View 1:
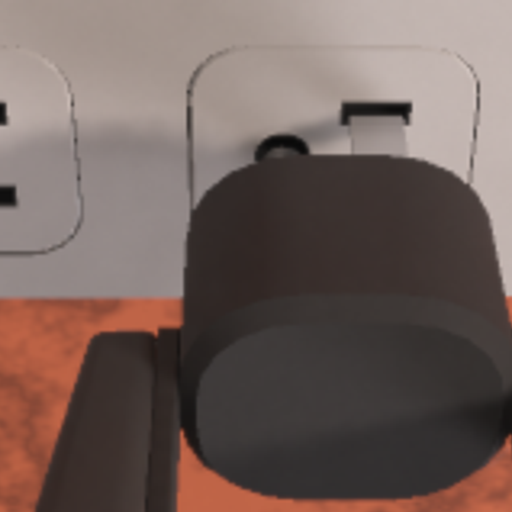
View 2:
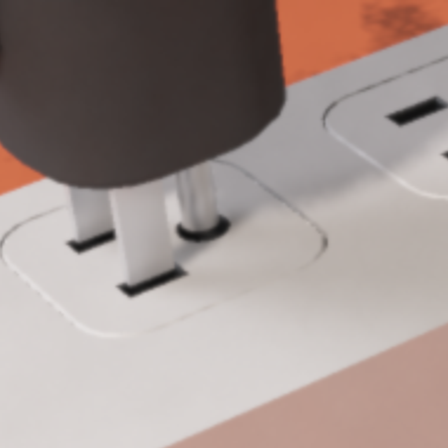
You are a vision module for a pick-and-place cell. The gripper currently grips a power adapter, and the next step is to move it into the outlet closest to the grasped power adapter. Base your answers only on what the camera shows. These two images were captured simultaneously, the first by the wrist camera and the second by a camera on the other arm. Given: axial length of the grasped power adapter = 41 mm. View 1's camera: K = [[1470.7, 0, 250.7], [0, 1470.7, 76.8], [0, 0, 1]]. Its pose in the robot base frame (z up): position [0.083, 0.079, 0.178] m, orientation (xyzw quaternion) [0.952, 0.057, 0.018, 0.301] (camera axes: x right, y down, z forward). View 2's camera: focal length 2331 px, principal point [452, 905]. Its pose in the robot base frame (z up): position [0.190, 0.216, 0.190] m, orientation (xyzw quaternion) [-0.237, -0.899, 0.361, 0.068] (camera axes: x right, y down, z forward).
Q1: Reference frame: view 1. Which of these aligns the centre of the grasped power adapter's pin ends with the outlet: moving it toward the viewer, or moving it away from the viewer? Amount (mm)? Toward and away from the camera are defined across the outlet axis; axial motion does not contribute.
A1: 0.5 mm toward
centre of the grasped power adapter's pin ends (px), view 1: [330, 160]
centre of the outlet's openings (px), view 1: [331, 155]
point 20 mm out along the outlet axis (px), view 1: [339, 268]
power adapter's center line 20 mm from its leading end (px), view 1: [339, 272]
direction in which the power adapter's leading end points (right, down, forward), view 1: [0.00, -0.58, 0.82]
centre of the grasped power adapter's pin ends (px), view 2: [160, 240]
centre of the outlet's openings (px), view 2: [162, 243]
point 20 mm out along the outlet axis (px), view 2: [138, 92]
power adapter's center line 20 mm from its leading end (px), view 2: [136, 88]
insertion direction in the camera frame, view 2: [0.05, 0.68, 0.73]
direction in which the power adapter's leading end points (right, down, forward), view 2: [0.05, 0.68, 0.73]
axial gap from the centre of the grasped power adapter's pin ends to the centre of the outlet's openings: 0.2 mm
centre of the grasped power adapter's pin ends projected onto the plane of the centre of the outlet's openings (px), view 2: [160, 242]
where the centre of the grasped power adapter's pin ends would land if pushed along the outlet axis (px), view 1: [330, 159]
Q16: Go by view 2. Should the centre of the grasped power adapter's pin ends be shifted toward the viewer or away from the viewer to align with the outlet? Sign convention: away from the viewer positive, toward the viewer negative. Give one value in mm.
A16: -0.5
